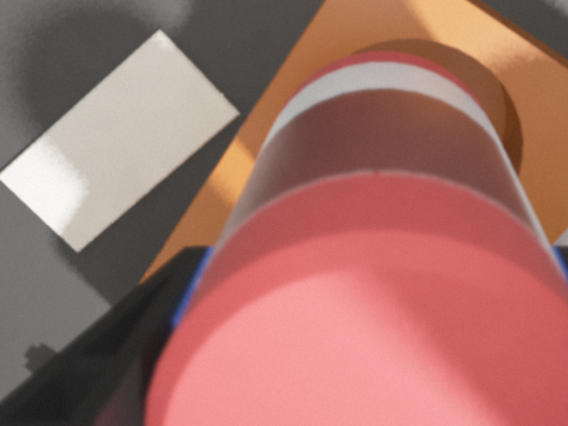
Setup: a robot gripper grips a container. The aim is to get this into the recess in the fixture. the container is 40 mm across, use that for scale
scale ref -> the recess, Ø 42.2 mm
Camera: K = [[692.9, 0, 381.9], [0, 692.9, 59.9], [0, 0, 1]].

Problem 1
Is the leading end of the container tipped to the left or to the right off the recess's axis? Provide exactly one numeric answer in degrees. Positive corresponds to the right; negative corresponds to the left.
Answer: 0.0

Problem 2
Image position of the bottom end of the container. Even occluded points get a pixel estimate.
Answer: x=382, y=157

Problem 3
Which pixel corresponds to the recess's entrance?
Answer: x=408, y=151

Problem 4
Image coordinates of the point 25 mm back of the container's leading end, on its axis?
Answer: x=382, y=221

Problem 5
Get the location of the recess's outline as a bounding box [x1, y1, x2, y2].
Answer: [294, 38, 523, 255]

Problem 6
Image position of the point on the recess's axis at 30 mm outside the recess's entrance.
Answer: x=416, y=226

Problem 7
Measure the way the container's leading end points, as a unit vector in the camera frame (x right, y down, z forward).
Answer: [0.00, -0.23, 0.97]

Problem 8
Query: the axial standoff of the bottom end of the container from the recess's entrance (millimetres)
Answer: 3.2

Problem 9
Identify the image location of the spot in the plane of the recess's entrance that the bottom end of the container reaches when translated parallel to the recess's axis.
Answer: x=382, y=151

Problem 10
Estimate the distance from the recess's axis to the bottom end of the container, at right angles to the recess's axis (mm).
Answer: 4.8
